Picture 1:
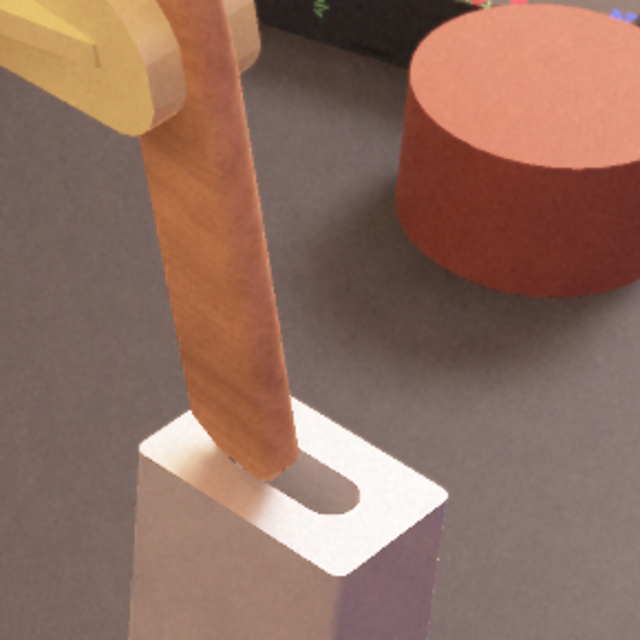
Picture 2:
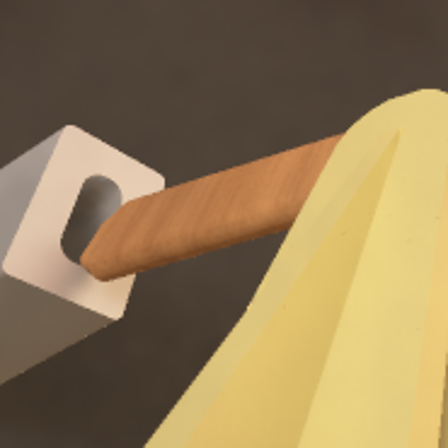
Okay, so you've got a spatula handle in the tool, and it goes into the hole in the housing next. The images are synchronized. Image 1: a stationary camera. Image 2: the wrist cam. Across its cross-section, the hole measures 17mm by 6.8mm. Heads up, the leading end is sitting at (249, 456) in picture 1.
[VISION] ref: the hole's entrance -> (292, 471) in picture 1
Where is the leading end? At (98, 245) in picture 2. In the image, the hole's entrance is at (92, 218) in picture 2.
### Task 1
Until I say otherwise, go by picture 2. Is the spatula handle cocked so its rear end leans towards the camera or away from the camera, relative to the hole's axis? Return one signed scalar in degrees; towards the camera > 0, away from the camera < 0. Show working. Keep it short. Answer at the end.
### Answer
If it were straight, the spatula handle would be seen about 42° from end-on
It's seen about 44° from end-on
Its rear end leans 44 - 42 = 2° away from the camera, so its leading end points towards the camera
=> -2

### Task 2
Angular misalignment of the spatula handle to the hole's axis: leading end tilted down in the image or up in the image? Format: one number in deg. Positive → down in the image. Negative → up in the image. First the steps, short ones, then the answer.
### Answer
Leading end at (98, 245)
30 mm back along its center line: (260, 196)
If it were straight, that would be at (236, 163)
The difference has a component of 41.0 px down in the image
At about 6.85 px/mm, that's 41.0 / 6.85 = 6.0 mm
Its rear end leans asin(6.0 / 30) = 12° that way, so its leading end points up in the image
=> -12

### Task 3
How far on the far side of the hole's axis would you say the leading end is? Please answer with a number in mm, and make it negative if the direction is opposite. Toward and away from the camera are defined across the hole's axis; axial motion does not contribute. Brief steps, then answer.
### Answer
Picture 2: leading end at (98, 245), hole at (92, 218)
Picture 1: leading end at (249, 456), hole at (292, 471)
Let g be the gap along the axis, d the offset away from picture 2's camera, and s the offset downward in picture 2
s ≈ 4.1 mm
In picture 2 it looks -1.6 mm out along the axis: 0.67 g + 0.74 d - 0.01 s = -1.6
In picture 1 it looks 1.2 mm out along the axis: 0.75 g - 0.61 d - 0.24 s = 1.2
Solving: g = 0.7 mm, d = -2.7 mm
=> -2.7

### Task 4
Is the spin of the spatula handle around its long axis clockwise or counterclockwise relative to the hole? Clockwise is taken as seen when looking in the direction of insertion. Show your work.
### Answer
Across its leading end, its midline runs from (91, 239) to (105, 252)
Matched to the hole, that would run from (91, 241) to (106, 250)
So it's rolled about 9° clockwise
=> Clockwise

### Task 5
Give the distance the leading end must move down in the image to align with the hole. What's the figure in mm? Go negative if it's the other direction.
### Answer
-4.1

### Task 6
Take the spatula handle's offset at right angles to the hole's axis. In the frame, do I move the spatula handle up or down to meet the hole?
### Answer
up
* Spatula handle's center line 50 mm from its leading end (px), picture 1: (186, 98)
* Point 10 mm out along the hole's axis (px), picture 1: (299, 400)
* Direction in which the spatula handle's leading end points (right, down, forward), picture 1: [0.17, 0.73, 0.67]
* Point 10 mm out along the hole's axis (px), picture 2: (136, 192)
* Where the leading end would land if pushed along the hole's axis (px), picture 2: (96, 247)
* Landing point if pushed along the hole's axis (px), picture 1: (248, 460)

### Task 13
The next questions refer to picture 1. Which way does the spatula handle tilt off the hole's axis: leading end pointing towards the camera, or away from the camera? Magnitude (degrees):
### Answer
Away, 5 deg

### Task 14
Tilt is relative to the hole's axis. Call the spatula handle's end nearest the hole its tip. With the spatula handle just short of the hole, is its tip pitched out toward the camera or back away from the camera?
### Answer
Back away from the camera
